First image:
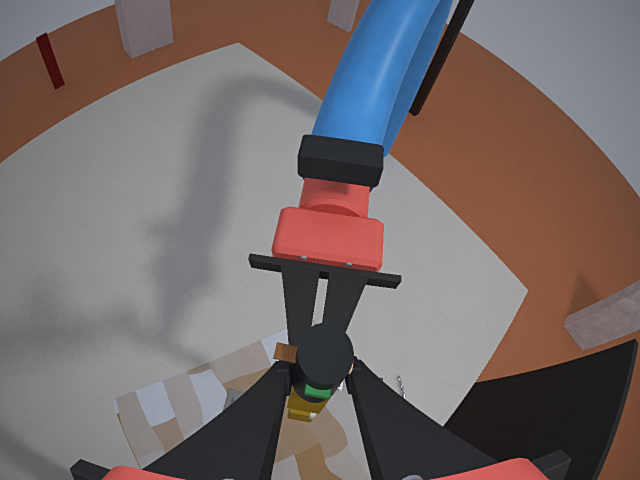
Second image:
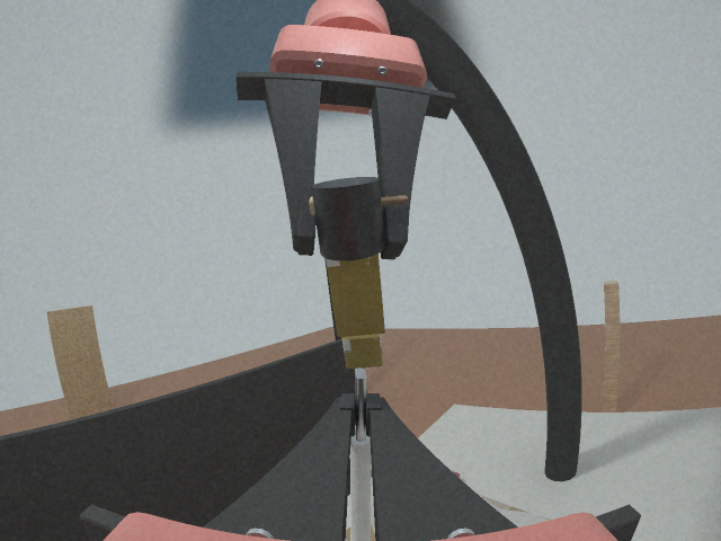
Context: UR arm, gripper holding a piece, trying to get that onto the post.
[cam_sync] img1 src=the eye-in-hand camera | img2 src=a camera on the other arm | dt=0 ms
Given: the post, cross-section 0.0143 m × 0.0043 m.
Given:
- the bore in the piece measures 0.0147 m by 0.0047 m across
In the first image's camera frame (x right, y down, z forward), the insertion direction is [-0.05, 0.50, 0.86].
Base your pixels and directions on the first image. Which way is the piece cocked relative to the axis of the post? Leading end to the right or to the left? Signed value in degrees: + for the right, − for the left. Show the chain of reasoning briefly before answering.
Leading end at (302, 402)
50 mm back along its center line: (317, 371)
If it were straight, that would be at (301, 401)
The difference has a component of 15.4 px to the right
At about 2.11 px/mm, that's 15.4 / 2.11 = 7.3 mm
Its rear end leans asin(7.3 / 50) = 8° that way, so its leading end points to the left
=> -8

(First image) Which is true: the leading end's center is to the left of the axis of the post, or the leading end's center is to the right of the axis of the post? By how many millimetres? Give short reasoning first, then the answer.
Leading end at (302, 402), post at (306, 394)
Gap along the axis ≈ 8.1 mm
Pushed straight on, it lands at (302, 402)
Its miss has a component of 4.0 px to the left
Scale that way ≈ 1.55 px/mm
Offset = 4.0 / 1.55 = 2.6 mm
=> left, 2.6 mm

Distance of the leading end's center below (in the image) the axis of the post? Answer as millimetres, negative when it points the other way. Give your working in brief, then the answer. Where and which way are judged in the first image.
Leading end at (302, 402), post at (306, 394)
Gap along the axis ≈ 8.1 mm
Pushed straight on, it lands at (302, 402)
Its miss has a component of 8.6 px toward the bottom of the picture
Scale that way ≈ 1.49 px/mm
Offset = 8.6 / 1.49 = 5.8 mm
=> 5.8

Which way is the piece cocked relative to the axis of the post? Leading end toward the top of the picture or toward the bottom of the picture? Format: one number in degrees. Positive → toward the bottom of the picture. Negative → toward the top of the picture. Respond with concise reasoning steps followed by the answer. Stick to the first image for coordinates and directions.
Leading end at (302, 402)
50 mm back along its center line: (317, 371)
If it were straight, that would be at (301, 401)
The difference has a component of 30.7 px toward the top of the picture
At about 2.03 px/mm, that's 30.7 / 2.03 = 15.1 mm
Its rear end leans asin(15.1 / 50) = 18° that way, so its leading end points toward the bottom of the picture
=> 18

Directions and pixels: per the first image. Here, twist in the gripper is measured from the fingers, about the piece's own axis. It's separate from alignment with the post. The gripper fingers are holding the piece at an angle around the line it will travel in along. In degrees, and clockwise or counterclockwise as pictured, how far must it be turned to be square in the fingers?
8 degrees, counterclockwise

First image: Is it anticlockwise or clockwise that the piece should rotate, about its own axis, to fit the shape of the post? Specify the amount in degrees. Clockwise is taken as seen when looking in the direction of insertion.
anticlockwise, 4 degrees
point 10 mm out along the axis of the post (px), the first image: (306, 393)
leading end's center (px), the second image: (364, 351)
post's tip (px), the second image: (360, 373)
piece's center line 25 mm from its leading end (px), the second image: (358, 298)
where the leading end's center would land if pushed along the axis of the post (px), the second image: (364, 368)

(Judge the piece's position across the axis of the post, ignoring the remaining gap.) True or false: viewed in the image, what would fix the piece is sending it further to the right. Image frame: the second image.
False

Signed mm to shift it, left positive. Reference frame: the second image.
1.7 mm

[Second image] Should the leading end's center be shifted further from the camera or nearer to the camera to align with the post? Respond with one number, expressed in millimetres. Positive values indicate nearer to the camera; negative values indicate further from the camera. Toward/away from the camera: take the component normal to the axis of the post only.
6.1
